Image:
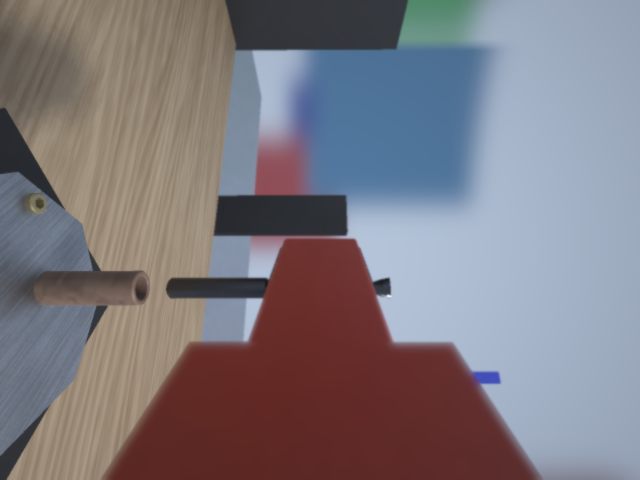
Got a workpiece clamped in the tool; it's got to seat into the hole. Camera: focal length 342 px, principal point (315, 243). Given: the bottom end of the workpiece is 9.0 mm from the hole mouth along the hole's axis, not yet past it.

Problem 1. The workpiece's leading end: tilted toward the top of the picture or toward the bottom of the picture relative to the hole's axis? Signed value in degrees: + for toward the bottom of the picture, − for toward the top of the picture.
0

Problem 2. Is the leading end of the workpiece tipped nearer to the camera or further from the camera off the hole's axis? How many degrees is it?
0 degrees

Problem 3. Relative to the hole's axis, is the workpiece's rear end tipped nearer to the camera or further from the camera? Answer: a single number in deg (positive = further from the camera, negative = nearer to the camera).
0

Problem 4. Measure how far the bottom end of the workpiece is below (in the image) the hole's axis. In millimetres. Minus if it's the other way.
0

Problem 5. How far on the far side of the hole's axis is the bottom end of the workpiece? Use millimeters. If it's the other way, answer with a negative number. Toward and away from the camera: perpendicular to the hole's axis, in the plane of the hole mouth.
0

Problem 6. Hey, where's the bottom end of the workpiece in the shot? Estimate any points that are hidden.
(169, 288)

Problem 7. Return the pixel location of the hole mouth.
(142, 288)

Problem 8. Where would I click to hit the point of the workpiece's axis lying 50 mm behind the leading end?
(325, 287)

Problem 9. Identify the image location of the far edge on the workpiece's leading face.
(173, 288)

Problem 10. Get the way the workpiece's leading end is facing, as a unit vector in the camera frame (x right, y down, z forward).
[-1.00, 0.00, 0.01]

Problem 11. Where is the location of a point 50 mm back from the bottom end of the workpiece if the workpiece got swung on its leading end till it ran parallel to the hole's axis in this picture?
(325, 287)

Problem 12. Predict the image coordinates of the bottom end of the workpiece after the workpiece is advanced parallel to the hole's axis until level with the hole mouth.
(142, 288)

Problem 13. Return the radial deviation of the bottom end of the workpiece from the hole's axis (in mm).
0 mm
